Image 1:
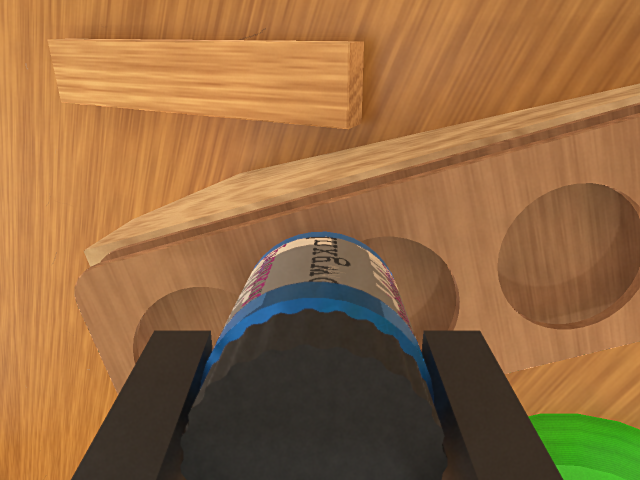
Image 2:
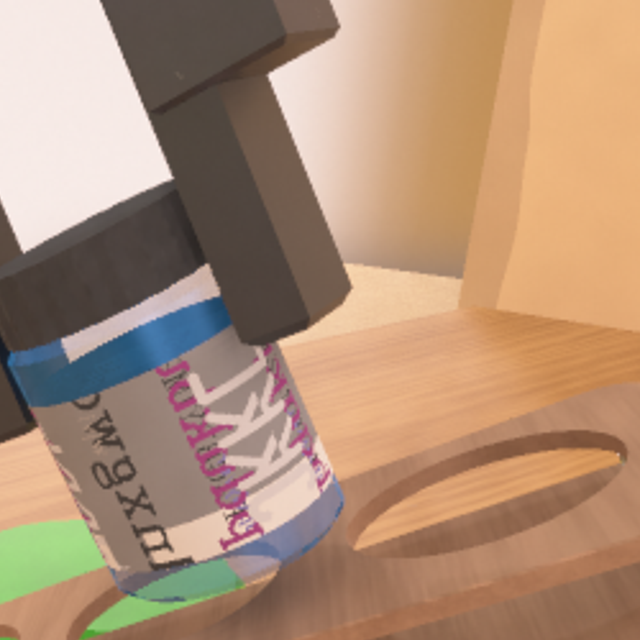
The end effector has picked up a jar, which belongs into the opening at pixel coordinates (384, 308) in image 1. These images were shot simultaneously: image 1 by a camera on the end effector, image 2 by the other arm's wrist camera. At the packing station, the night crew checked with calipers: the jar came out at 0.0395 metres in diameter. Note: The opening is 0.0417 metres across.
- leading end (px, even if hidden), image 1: (321, 303)
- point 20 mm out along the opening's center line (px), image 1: (396, 342)
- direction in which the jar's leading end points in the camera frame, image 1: [0.03, -0.26, 0.96]
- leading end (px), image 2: (228, 547)
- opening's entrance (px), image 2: (169, 596)
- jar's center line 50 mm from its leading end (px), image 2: (107, 284)
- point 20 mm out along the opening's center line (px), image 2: (122, 504)
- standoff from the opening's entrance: 8.9 mm
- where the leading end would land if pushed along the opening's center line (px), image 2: (250, 591)
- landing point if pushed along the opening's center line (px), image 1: (321, 291)
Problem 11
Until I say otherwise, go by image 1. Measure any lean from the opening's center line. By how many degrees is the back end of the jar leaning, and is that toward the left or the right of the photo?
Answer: 2°, toward the left.
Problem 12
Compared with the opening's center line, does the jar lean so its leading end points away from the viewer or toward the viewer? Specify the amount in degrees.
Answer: away, 1 degree
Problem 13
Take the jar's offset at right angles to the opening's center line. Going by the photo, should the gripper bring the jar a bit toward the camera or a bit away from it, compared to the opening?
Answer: A bit away from the camera, 8.5 mm.
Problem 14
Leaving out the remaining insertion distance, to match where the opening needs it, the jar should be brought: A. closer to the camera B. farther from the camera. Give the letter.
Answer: B
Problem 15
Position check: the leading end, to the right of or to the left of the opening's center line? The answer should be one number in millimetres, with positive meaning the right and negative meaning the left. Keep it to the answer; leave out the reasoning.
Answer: -16.5
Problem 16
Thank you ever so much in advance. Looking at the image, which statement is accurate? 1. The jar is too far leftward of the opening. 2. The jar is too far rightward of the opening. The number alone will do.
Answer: 1
